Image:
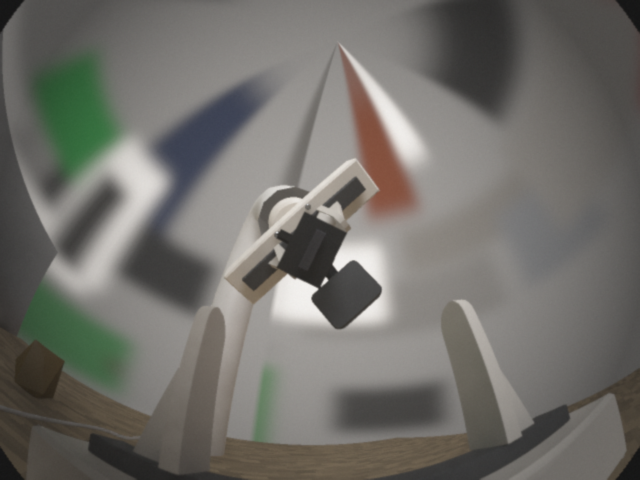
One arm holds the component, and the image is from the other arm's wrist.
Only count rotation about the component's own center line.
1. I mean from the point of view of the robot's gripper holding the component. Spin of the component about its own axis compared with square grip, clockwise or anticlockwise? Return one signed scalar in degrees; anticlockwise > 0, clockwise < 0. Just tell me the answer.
-21.3
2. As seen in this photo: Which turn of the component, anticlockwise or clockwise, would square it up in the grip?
Clockwise
